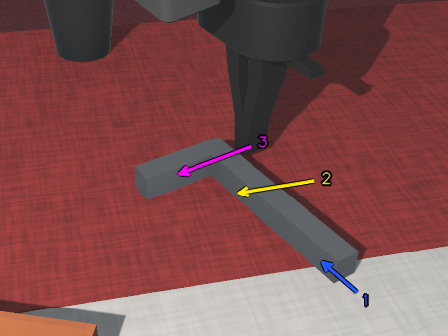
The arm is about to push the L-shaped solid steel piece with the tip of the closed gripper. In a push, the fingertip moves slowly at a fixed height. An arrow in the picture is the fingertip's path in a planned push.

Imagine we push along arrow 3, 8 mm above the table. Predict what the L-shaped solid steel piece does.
It slides, and turns counterclockwise by about 30° (seen from above).
